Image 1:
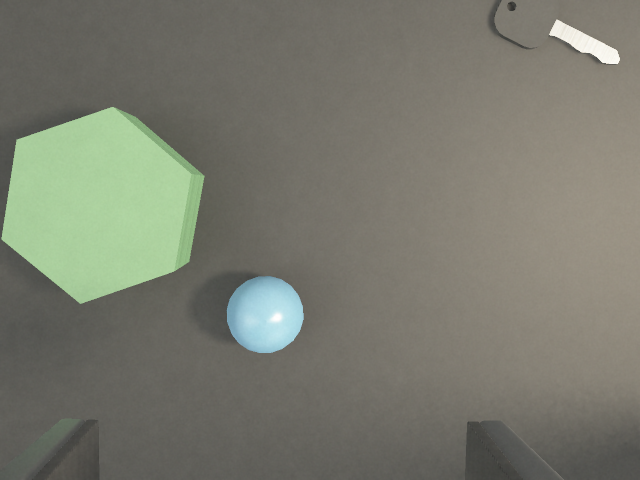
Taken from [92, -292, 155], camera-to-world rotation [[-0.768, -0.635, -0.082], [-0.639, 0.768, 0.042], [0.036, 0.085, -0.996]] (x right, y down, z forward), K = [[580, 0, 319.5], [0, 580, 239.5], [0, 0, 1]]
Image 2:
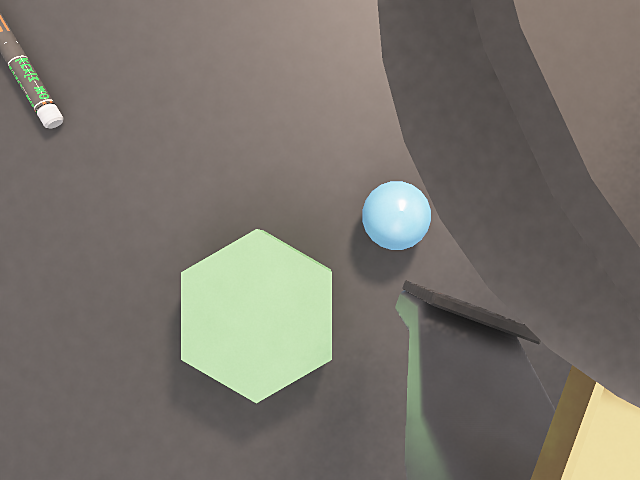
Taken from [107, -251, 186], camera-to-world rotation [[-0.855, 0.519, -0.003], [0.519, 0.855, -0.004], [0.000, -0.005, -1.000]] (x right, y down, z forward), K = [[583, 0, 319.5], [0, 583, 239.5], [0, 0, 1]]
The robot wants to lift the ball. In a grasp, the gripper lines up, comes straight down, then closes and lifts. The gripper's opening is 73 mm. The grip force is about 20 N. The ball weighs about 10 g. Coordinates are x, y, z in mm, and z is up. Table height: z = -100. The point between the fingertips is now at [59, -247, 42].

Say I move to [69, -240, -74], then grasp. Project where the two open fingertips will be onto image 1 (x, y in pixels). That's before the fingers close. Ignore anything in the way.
[168, 329] and [352, 330]

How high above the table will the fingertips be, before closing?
26 mm

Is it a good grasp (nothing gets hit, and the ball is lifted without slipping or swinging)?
No.
